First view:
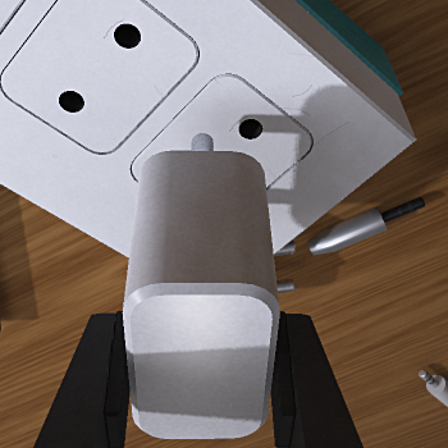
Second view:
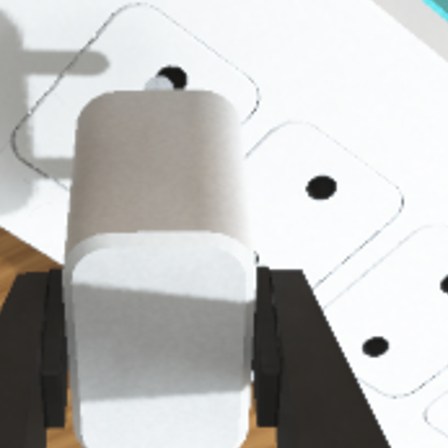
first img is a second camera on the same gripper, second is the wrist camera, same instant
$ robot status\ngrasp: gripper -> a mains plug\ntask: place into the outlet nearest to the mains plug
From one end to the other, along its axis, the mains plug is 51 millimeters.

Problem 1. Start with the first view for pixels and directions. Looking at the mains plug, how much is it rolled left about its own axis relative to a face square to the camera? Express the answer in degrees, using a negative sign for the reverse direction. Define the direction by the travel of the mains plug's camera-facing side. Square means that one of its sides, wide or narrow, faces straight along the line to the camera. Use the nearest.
0

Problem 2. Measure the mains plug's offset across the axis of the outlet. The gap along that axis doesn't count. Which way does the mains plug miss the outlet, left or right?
left

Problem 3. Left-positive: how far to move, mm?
-4.1 mm

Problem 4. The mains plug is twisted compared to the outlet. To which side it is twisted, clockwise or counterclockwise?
Counterclockwise
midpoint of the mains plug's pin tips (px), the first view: [202, 178]
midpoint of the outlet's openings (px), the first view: [221, 157]
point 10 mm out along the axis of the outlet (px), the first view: [221, 185]
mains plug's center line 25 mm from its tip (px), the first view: [201, 260]
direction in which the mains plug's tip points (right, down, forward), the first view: [-0.04, -0.64, 0.76]
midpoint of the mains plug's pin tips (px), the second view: [159, 141]
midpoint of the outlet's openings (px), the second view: [133, 121]
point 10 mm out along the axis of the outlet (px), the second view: [132, 155]
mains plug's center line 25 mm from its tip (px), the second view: [159, 238]
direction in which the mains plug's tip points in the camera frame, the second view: [0.03, -0.64, 0.76]
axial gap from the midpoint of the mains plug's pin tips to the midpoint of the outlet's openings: 7.0 mm
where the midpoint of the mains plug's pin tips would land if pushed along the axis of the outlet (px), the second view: [158, 117]
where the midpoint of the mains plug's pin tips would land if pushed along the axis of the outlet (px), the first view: [202, 159]
